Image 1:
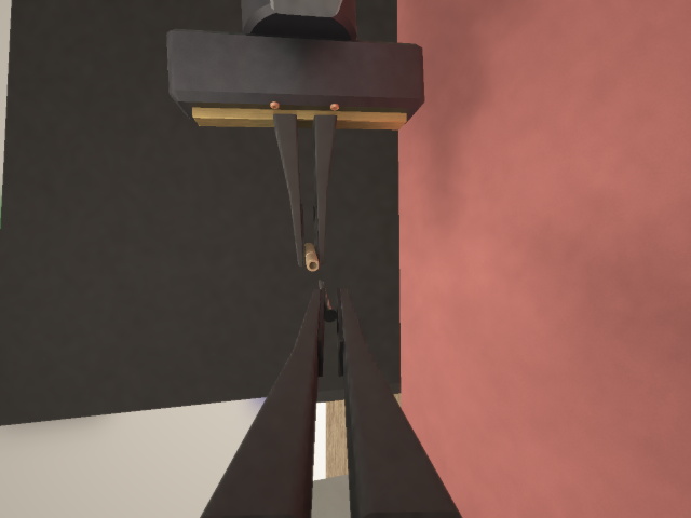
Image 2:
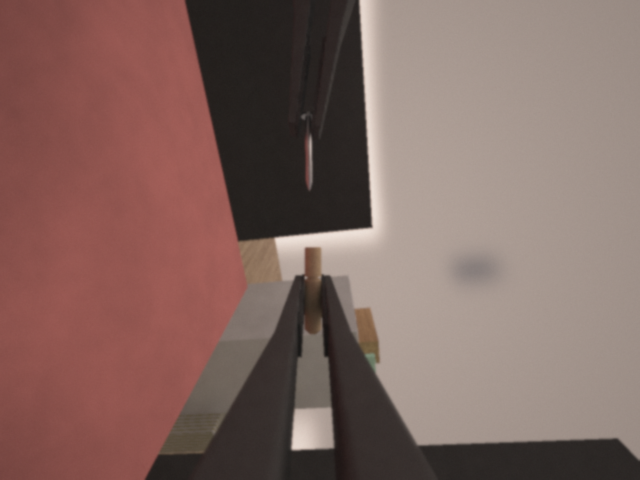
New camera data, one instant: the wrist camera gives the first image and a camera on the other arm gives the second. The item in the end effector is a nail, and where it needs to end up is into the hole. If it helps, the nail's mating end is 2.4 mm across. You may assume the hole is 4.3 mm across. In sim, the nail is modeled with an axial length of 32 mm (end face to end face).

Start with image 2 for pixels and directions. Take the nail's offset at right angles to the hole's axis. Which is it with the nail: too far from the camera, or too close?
Too close to the camera, 1.6 mm.
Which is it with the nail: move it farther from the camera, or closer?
Move it farther from the camera, 1.6 mm.
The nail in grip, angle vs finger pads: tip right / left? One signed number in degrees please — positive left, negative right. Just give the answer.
-9
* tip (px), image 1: (319, 279)
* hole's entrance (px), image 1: (312, 265)
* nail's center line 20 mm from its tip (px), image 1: (325, 300)
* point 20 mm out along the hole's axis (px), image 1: (316, 280)
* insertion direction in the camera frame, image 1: [-0.16, -0.32, 0.93]
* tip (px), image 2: (309, 190)
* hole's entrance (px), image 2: (312, 247)
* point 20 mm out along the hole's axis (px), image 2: (312, 199)
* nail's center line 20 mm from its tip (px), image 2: (308, 143)
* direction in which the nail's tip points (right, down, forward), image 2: [0.02, 1.00, -0.08]
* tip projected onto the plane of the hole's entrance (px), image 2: (309, 247)
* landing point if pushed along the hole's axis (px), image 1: (315, 262)
